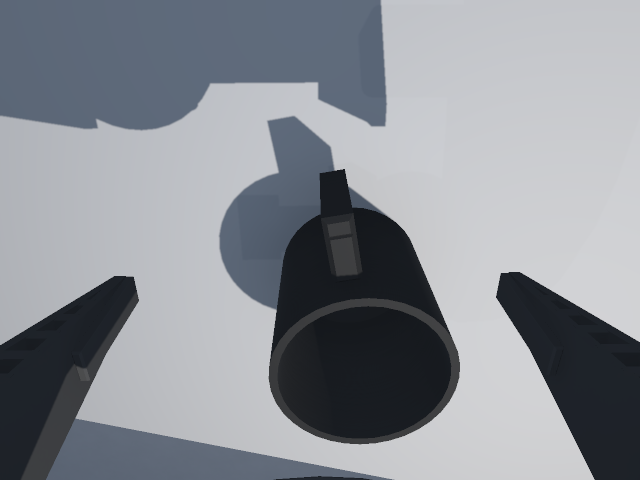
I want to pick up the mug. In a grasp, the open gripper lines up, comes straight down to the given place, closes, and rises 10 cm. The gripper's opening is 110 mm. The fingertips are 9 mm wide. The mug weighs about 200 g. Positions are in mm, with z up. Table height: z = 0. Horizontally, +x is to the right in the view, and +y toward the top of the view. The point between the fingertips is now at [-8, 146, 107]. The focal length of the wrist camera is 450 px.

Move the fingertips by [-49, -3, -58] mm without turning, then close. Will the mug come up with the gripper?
No.

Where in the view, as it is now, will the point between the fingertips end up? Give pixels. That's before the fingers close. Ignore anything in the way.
[199, 218]

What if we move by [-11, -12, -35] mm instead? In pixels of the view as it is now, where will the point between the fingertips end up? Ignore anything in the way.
[289, 263]

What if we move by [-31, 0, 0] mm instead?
[215, 287]

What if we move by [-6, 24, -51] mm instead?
[300, 162]

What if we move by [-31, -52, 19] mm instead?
[222, 457]

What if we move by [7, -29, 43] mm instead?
[345, 479]

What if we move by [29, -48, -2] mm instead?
[399, 396]

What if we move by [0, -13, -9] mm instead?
[317, 305]

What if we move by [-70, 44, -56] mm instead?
[128, 106]
